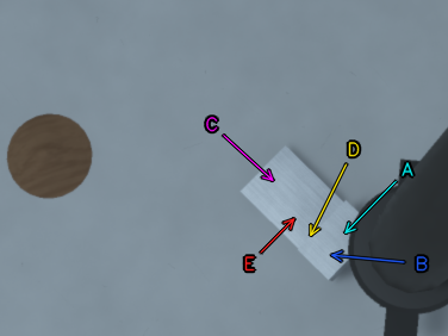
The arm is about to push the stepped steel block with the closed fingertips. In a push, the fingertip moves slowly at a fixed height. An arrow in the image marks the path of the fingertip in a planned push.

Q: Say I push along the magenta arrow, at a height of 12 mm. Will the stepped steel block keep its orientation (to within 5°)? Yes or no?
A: Yes
